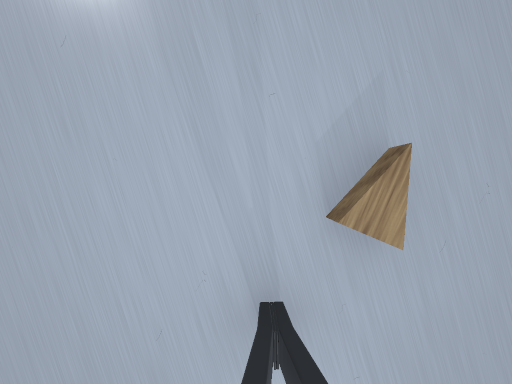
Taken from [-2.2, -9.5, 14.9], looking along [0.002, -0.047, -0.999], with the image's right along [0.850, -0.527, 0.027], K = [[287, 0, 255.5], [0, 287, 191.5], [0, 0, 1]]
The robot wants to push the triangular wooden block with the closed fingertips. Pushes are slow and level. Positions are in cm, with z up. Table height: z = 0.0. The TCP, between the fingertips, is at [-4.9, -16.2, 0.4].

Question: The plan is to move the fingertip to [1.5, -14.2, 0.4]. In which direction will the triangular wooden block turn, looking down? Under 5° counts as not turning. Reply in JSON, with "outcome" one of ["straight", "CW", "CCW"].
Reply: {"outcome": "straight"}
